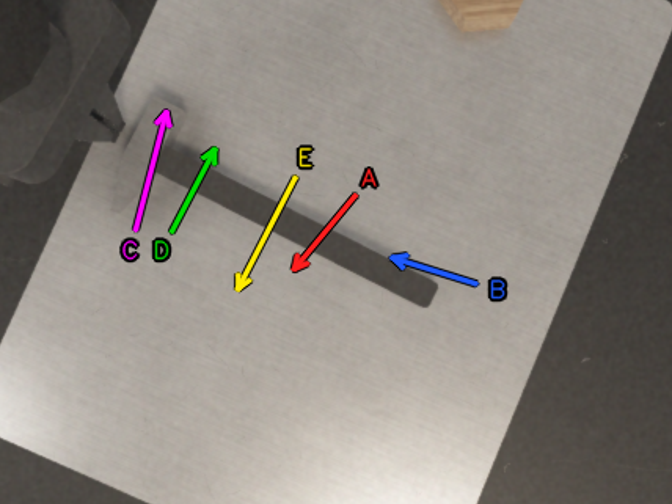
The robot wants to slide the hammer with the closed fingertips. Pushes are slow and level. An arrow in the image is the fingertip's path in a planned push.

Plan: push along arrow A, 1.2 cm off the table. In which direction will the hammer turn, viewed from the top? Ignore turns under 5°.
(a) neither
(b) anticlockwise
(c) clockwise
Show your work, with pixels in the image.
The push goes from (355, 195) to (294, 269).
In the image, it goes mostly down.
The center of mass is at (169, 159).
The push's line passes right of the center of mass.
Pushing down, right of the center of mass, turns it clockwise.
Answer: c
